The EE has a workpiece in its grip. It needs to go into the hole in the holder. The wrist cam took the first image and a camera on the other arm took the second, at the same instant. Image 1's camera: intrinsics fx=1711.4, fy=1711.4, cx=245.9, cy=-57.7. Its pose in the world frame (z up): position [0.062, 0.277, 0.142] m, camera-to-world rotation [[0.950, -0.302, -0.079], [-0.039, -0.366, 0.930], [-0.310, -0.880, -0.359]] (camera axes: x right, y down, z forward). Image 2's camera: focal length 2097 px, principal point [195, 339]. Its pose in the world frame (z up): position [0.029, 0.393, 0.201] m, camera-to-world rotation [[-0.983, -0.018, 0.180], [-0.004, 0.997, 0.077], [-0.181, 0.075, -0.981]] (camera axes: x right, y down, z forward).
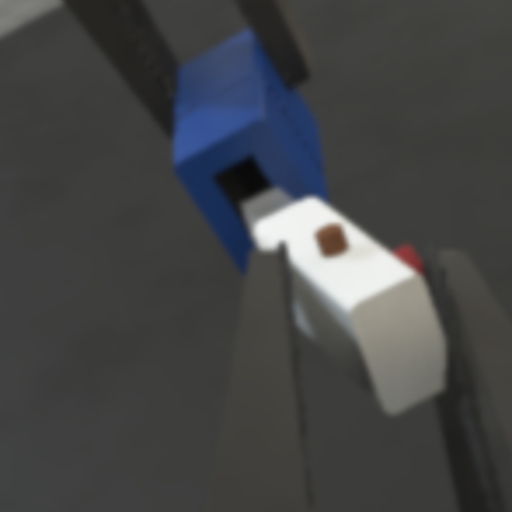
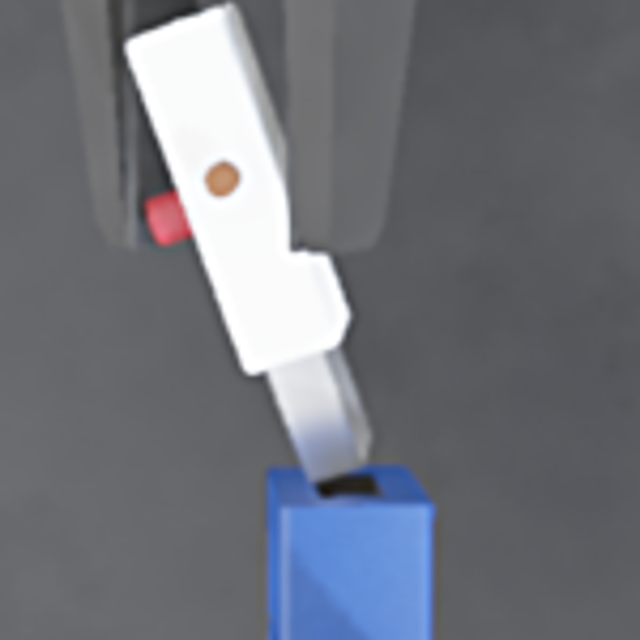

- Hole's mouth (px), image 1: [253, 198]
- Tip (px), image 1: [271, 230]
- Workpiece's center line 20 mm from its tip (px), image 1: [349, 298]
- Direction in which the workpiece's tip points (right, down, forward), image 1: [-0.30, -0.11, 0.95]
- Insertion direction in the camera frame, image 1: [-0.02, -0.32, 0.95]
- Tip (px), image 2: [341, 460]
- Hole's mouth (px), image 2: [346, 485]
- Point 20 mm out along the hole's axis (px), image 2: [347, 182]
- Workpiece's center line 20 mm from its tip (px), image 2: [240, 183]
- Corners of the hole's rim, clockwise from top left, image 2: [308, 474], [372, 473], [386, 497], [319, 498]
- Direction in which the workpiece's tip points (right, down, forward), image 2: [0.35, 0.93, 0.16]
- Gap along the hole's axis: 1.1 mm
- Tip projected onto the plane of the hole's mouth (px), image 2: [341, 476]
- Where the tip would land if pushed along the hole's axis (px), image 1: [270, 225]
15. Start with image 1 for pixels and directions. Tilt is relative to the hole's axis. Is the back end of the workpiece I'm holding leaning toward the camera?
Yes.
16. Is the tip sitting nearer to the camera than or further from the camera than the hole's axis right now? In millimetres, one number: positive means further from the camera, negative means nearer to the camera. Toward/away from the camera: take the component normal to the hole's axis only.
2.8
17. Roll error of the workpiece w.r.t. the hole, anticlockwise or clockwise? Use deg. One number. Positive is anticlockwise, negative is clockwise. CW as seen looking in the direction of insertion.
-11
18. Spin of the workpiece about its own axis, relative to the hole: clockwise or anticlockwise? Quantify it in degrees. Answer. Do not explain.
11 degrees clockwise
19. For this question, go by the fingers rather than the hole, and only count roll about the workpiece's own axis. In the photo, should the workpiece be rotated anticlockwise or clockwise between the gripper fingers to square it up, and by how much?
It should be rotated 22° clockwise between the fingers.
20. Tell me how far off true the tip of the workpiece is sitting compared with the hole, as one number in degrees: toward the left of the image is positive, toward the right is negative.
17°
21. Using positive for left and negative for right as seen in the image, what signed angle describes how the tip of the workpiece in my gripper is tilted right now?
17°
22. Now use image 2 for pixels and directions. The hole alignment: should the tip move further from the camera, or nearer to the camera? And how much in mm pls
3.2 mm nearer
